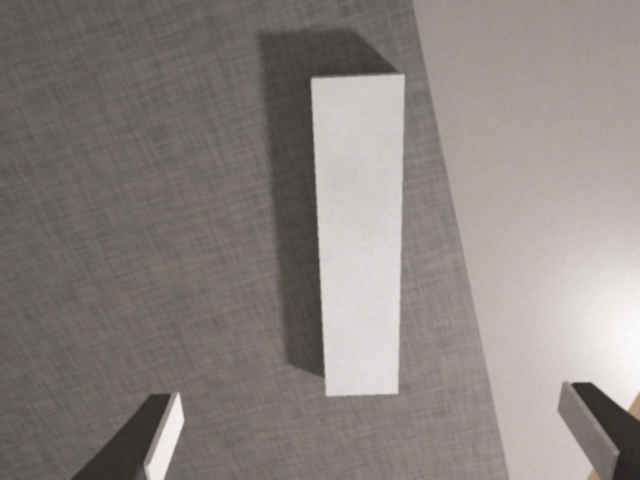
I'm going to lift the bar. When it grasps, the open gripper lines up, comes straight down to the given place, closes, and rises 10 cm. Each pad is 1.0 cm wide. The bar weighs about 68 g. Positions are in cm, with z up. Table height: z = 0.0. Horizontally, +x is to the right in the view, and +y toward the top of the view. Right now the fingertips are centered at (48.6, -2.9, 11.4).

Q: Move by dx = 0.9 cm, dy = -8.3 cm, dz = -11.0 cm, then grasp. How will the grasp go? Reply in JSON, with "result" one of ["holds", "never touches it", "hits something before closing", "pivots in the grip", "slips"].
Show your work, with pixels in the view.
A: Open fingertips: (269, 386) and (454, 381)
Their height above the table: 0.3 cm
Way in: clear.
The fingers overlap it by 1.0 cm from their tips.
Width at the pads: 3.6 cm
Once gripped, the pads press on it head-on.
Weight: about 68 g
Center of mass: (359, 250), 7.7 cm horizontally from the middle of where it's gripped
The pads can hold that.
Answer: {"result": "holds"}

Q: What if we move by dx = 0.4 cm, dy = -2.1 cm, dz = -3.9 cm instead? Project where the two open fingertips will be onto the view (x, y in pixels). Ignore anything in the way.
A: (226, 376) and (507, 368)
